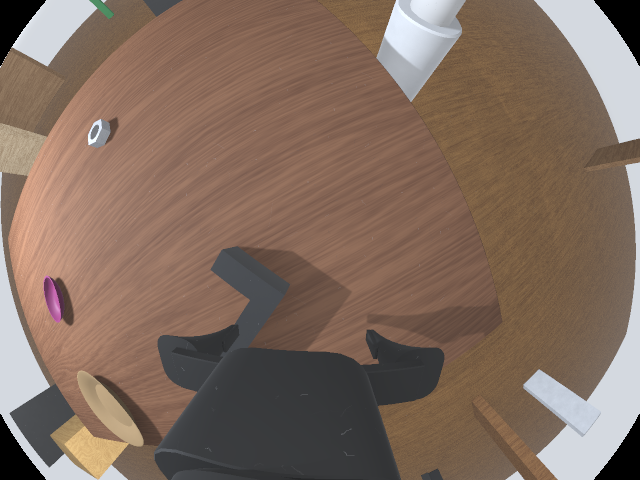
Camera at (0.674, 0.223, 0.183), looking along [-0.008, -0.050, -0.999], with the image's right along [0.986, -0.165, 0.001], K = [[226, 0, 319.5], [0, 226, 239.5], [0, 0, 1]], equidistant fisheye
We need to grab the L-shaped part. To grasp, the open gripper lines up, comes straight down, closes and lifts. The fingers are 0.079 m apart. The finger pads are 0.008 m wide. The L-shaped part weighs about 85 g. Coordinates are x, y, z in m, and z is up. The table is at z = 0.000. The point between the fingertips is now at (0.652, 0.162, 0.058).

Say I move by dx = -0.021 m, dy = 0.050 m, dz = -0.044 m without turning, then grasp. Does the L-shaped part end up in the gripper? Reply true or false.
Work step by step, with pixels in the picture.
Open fingertips: (220, 250) and (318, 253)
Their height above the table: 0.014 m
Way in: clear.
The fingers overlap it by 0.018 m from their tips.
They only catch its edge, so the first finger pushes it aside.
Answer: false
